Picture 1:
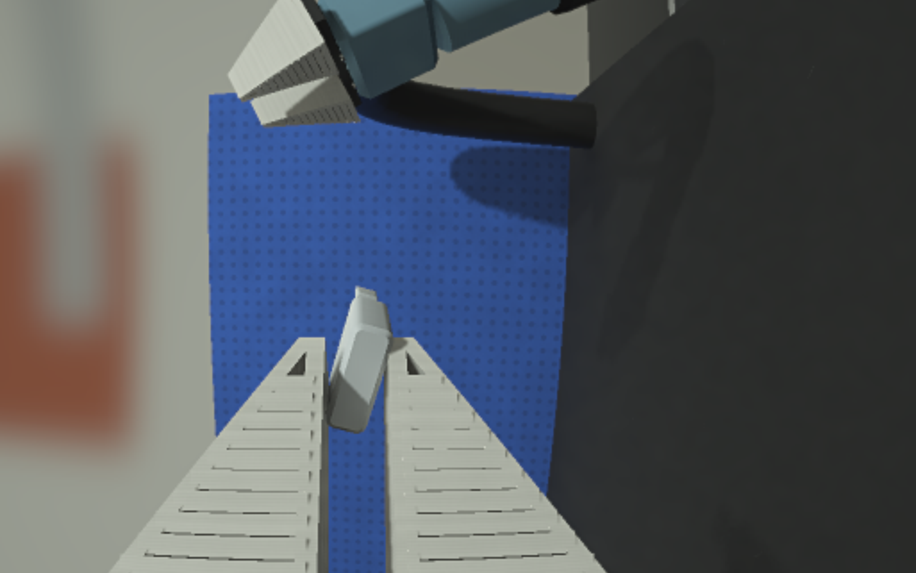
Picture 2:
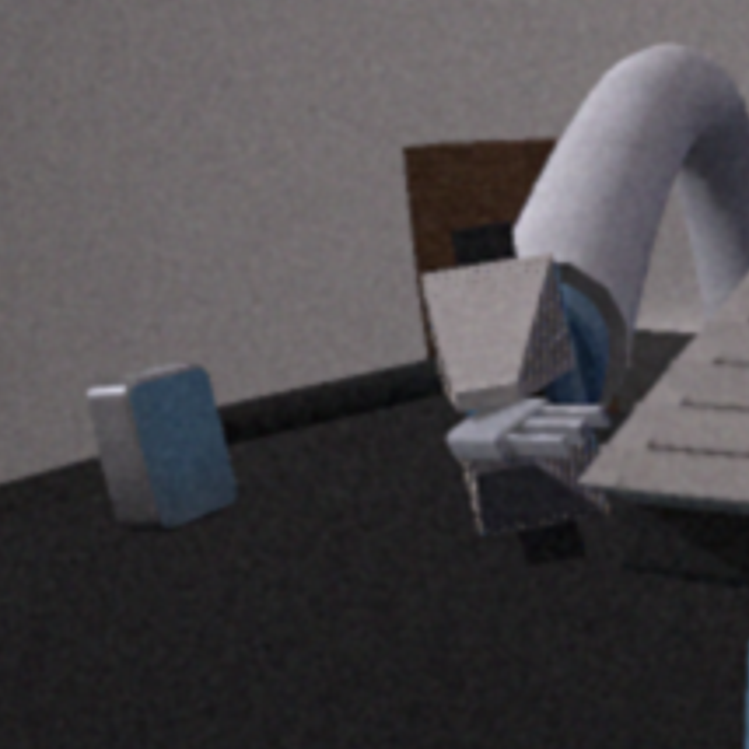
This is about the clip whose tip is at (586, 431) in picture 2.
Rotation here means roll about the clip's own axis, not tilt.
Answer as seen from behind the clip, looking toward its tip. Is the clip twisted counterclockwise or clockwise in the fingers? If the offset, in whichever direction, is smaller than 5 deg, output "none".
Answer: clockwise
